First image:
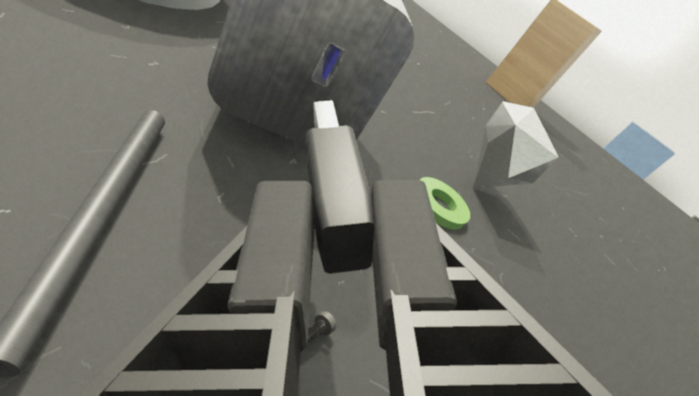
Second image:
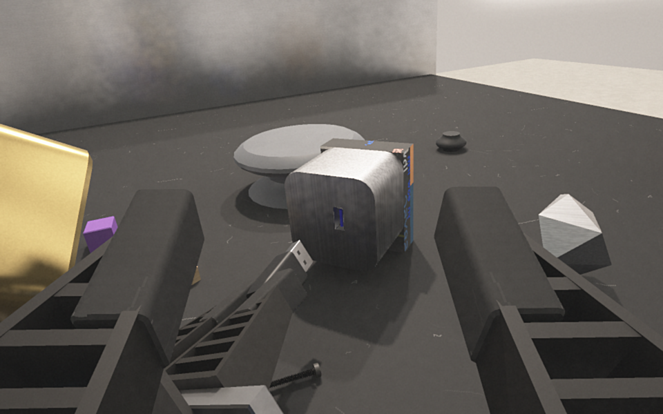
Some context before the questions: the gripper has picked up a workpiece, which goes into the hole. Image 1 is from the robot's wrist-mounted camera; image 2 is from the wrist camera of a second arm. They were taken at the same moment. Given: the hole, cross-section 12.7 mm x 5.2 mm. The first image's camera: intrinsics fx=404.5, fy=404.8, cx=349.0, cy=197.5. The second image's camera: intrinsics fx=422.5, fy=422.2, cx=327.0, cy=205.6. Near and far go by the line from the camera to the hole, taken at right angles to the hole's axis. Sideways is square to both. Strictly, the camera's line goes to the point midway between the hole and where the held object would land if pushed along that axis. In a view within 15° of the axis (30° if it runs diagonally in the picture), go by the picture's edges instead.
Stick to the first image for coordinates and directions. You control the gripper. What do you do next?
Tilt the workpiece's tail end 7.9° left and 3.1° toward the camera, pivoting on its tip. Twist it 27.5° clockwise, as seen from its tail end. Then push it straight in.
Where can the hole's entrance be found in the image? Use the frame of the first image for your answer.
(328, 65)
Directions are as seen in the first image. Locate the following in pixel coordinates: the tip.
(323, 123)
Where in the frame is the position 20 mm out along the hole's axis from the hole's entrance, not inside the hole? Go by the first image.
(326, 95)
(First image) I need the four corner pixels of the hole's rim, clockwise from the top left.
(329, 42), (345, 50), (326, 86), (311, 79)
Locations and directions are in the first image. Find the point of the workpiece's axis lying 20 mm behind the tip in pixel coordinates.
(334, 177)
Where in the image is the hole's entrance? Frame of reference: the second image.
(338, 218)
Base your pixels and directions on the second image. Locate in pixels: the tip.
(302, 252)
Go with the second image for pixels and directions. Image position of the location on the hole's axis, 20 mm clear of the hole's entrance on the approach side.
(319, 237)
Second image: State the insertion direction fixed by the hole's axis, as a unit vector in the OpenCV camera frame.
[0.48, -0.41, 0.78]
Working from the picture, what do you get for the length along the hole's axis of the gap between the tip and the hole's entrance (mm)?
35 mm
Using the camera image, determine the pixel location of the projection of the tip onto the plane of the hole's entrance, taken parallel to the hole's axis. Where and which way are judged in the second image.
(338, 218)
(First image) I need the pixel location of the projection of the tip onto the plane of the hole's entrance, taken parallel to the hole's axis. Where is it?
(327, 64)
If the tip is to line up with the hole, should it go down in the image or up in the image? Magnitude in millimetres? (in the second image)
0 mm
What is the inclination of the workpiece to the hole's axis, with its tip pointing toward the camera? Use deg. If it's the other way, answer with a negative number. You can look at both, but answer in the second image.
-6.1
